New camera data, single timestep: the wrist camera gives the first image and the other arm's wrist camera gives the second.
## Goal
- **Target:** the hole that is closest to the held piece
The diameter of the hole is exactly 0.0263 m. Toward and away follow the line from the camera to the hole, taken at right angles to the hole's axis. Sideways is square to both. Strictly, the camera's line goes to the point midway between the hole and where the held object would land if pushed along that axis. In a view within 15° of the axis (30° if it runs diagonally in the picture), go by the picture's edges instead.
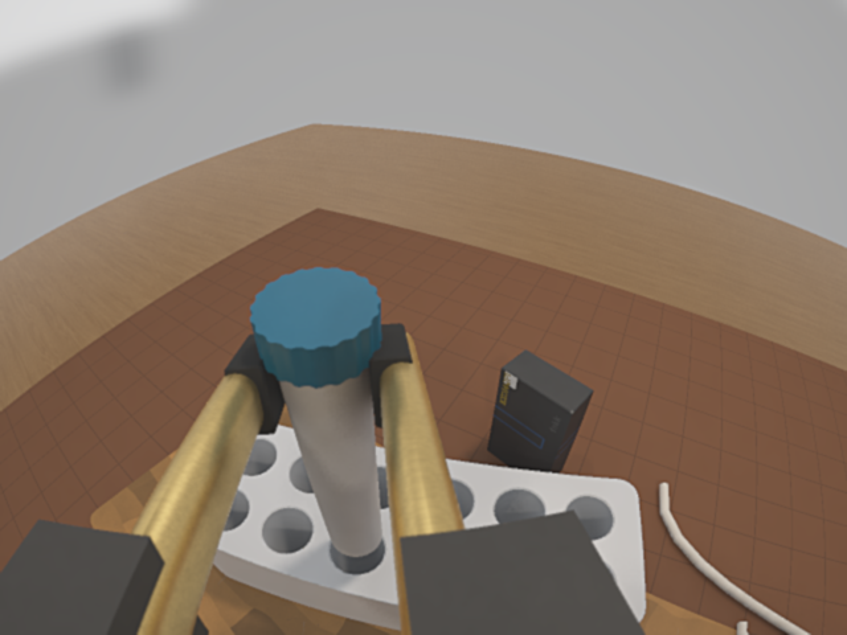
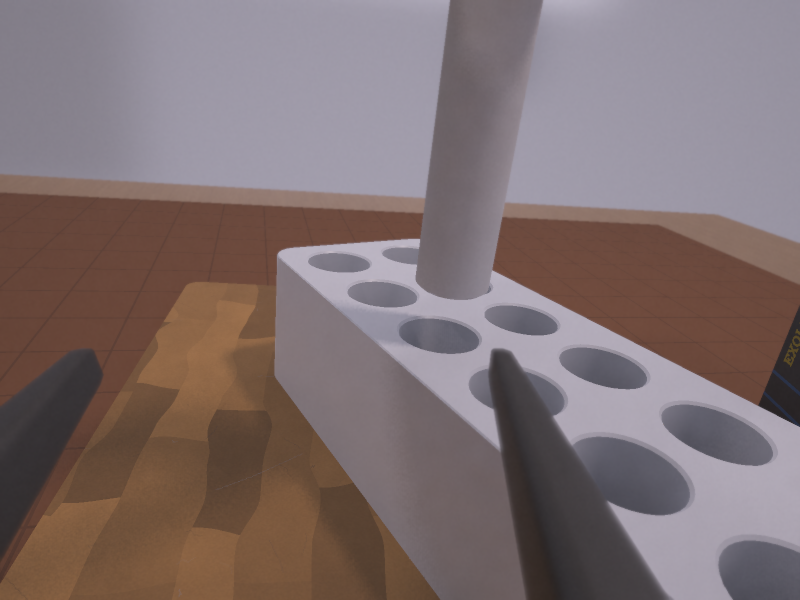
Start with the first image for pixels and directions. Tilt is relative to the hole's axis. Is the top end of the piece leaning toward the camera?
Yes
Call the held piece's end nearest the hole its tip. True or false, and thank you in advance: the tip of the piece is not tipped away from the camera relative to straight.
False
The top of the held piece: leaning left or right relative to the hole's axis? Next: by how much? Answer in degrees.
Right, 1 degree
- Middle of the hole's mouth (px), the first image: [357, 549]
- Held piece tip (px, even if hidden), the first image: [356, 533]
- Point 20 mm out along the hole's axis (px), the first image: [351, 531]
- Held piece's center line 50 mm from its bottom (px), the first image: [344, 479]
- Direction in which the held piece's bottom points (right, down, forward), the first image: [-0.05, 0.77, 0.63]
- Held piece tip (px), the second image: [451, 285]
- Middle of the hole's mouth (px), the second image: [439, 333]
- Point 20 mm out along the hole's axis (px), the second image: [447, 275]
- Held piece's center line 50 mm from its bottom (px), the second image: [477, 118]
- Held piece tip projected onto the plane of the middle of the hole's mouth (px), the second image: [443, 335]
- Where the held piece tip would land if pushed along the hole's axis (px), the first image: [360, 548]
